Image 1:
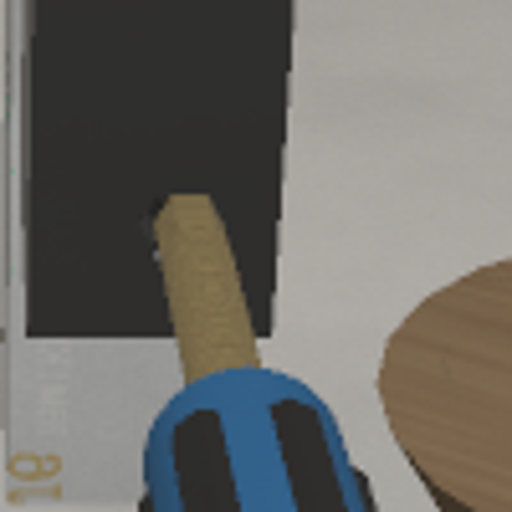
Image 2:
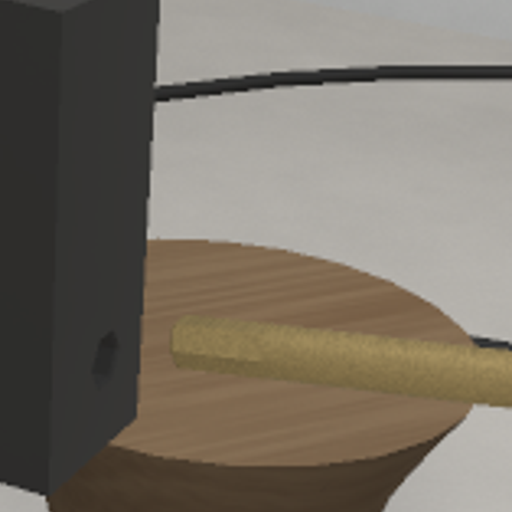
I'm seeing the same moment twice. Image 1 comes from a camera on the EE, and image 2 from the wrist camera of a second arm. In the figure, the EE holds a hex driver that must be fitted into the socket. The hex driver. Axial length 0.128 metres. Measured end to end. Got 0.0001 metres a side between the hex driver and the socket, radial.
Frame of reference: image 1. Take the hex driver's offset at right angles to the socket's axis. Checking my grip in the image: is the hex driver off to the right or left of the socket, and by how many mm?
Right, 1 mm

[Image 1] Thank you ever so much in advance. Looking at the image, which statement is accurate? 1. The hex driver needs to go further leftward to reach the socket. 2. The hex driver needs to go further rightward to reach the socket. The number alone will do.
1

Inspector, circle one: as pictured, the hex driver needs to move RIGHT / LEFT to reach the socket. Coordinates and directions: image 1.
Left

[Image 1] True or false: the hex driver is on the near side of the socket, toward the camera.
True

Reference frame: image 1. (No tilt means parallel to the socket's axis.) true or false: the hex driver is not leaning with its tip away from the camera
false

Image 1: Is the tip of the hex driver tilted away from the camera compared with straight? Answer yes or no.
yes
